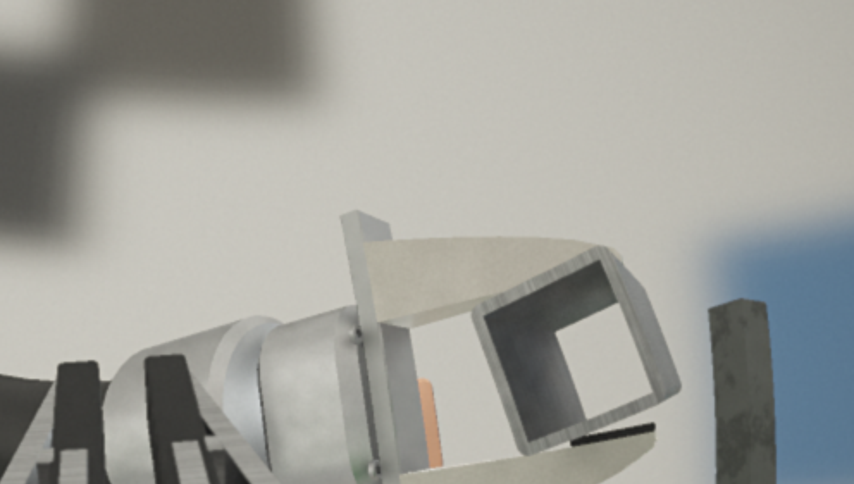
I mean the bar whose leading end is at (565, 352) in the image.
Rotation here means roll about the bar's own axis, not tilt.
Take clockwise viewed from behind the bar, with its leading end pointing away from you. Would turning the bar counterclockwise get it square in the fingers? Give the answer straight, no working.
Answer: Yes
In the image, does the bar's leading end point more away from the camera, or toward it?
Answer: Toward
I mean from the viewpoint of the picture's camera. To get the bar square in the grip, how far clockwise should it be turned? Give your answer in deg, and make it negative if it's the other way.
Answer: 10
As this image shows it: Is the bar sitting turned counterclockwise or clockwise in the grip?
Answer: Counterclockwise
